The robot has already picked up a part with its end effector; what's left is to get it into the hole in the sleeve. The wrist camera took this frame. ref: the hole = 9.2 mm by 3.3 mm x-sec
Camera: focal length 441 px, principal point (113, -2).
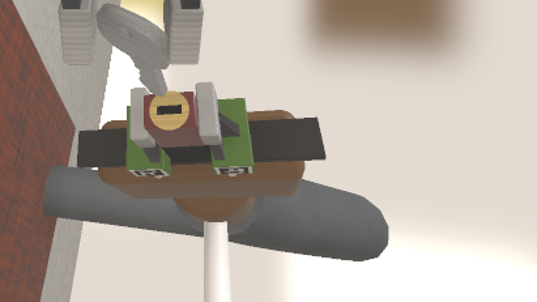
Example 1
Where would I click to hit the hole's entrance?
(169, 109)
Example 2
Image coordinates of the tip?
(155, 90)
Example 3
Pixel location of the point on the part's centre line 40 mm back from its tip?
(132, 33)
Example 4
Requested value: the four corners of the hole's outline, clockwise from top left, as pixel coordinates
(156, 106), (181, 104), (181, 113), (156, 115)
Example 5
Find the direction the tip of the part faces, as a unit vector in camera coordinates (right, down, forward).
[0.22, 0.53, 0.82]
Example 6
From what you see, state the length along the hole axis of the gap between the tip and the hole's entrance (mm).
22 mm
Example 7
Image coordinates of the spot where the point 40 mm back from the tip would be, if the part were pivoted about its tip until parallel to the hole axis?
(121, 36)
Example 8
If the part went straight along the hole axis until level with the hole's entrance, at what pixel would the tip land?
(168, 110)
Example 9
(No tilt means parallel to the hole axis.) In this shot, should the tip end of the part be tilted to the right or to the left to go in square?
It should be tilted to the right.
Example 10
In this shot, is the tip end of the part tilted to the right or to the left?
It's tilted to the left.
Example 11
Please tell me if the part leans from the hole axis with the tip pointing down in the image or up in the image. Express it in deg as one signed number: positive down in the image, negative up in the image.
1
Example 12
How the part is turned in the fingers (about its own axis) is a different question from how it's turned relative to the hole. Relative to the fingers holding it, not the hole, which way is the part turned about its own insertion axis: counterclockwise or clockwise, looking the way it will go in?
Clockwise
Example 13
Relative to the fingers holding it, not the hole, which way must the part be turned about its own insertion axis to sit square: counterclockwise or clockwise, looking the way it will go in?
Counterclockwise
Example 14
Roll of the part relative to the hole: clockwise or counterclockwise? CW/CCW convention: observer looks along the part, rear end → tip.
clockwise
